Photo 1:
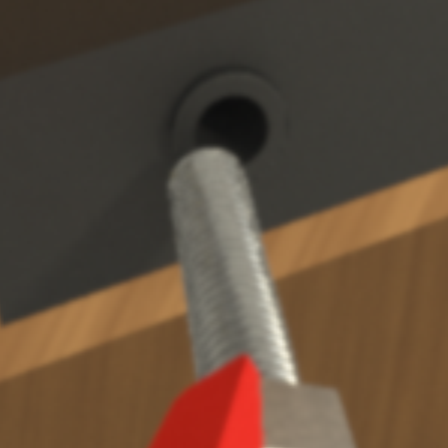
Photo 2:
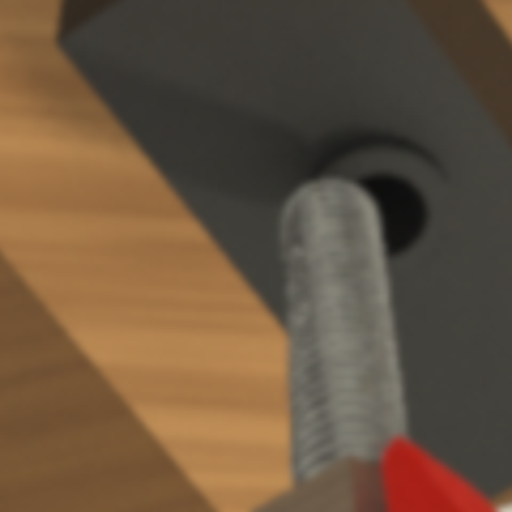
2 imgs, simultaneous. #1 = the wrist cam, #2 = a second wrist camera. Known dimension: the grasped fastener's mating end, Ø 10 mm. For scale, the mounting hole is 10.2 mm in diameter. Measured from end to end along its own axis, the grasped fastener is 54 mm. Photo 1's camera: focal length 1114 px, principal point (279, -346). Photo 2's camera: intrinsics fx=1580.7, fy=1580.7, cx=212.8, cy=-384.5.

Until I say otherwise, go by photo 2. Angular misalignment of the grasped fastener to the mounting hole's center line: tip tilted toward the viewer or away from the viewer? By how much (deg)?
2 deg away
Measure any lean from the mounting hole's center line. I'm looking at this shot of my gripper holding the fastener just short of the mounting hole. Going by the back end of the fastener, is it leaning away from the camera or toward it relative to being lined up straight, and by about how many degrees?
Toward the camera, 2°
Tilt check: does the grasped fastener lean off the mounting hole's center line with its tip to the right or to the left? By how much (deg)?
3 deg right
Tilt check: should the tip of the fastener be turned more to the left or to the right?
left
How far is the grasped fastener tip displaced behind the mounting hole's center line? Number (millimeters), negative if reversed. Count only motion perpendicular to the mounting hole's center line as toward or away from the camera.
-3
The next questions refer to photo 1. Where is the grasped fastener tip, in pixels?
(206, 182)
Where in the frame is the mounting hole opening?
(231, 131)
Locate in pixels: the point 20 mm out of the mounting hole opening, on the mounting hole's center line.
(263, 214)
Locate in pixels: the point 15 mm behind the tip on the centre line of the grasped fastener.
(221, 255)
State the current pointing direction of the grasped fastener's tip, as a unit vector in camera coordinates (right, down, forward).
[-0.18, -0.10, 0.98]
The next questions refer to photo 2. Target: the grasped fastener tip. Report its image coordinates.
(330, 220)
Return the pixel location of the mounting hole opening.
(380, 216)
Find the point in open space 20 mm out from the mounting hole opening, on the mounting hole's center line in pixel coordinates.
(408, 342)
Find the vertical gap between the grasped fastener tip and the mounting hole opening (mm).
4
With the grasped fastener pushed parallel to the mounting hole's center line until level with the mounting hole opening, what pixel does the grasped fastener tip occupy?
(327, 199)
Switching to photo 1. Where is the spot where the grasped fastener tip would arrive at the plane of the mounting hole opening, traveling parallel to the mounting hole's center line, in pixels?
(201, 168)
